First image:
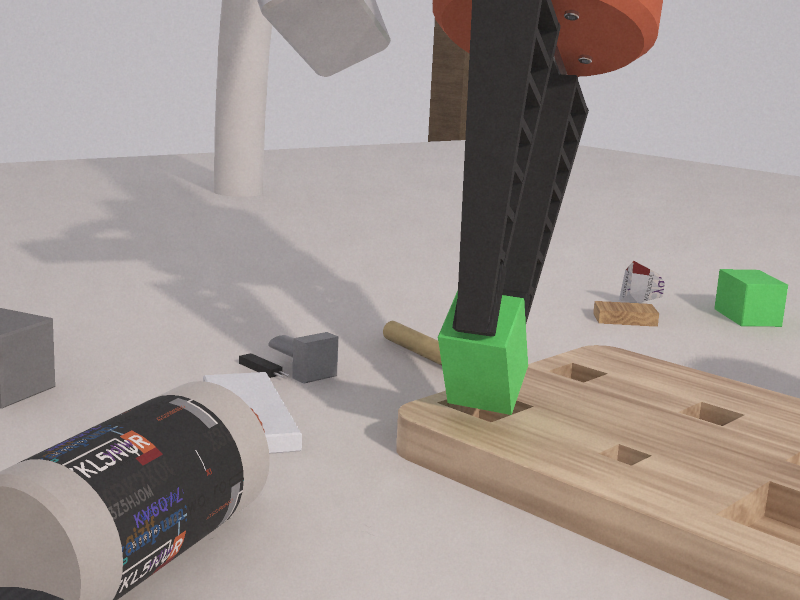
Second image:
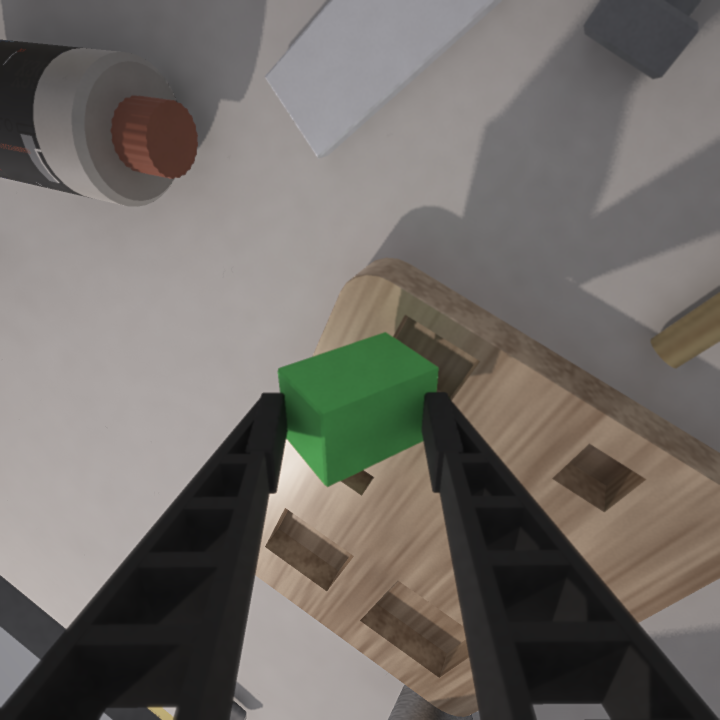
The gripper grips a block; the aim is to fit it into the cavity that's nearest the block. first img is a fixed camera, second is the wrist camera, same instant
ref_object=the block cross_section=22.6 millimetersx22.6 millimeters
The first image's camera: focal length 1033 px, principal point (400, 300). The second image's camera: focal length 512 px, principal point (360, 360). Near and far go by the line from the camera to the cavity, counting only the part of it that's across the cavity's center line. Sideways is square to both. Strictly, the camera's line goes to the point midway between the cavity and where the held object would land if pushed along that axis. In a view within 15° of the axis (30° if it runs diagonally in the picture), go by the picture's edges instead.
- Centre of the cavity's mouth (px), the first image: (485, 404)
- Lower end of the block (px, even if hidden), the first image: (488, 385)
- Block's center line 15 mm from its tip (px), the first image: (485, 356)
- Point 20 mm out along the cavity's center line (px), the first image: (489, 349)
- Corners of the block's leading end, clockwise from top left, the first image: (467, 357), (526, 367), (510, 414), (449, 403)
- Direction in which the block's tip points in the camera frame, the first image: [0.13, 0.70, 0.70]
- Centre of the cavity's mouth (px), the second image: (422, 368)
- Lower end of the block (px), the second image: (410, 382)
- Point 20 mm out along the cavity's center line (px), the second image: (397, 405)
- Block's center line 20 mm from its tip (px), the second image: (349, 407)
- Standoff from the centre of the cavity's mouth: 8 mm
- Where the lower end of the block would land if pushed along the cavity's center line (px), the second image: (419, 369)
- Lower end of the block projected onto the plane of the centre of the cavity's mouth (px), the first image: (486, 405)
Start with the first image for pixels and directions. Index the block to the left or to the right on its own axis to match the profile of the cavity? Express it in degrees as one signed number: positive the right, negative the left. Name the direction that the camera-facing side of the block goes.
-23
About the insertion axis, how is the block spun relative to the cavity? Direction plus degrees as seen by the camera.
CCW 23°
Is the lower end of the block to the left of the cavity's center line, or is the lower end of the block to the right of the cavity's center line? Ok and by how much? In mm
1 mm right
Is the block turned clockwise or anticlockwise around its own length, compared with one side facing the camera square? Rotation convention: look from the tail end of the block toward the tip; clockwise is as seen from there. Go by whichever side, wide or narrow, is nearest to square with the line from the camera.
Clockwise
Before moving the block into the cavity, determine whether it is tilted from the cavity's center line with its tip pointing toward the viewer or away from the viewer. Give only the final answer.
Away
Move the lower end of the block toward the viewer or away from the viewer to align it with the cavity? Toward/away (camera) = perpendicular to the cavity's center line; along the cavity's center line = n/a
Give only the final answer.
Away
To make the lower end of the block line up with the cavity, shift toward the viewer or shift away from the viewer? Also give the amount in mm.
1 mm away
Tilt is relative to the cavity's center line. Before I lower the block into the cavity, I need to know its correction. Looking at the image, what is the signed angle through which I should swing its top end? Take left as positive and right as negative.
-7°
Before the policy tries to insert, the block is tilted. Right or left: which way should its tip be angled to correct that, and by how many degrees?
Left, 7 degrees
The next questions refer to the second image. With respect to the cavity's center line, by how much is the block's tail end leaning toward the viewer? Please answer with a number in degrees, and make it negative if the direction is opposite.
-15
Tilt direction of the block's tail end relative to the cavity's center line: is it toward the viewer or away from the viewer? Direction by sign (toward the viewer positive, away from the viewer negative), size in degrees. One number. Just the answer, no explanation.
-15
